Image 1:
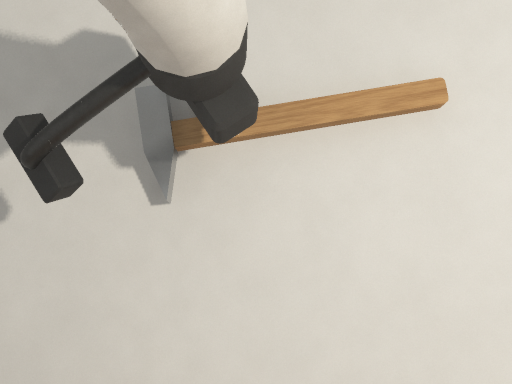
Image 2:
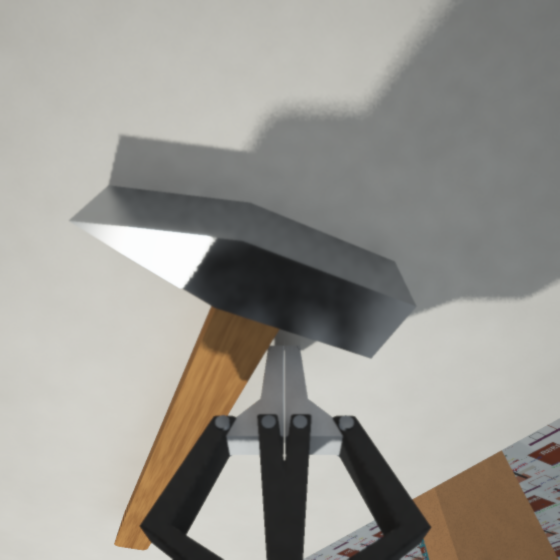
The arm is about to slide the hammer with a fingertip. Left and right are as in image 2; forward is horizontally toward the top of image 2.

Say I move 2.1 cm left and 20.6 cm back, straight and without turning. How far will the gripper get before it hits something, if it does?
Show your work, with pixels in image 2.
Path of the gripper's tip: (284, 355) to (254, 541)
Height above the table: 0.6 cm to 0.6 cm
Nothing is in the way.
Answer: All the way

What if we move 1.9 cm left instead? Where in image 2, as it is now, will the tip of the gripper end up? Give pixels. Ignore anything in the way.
(238, 355)

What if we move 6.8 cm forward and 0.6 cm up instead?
(285, 212)

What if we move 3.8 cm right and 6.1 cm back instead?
(357, 436)
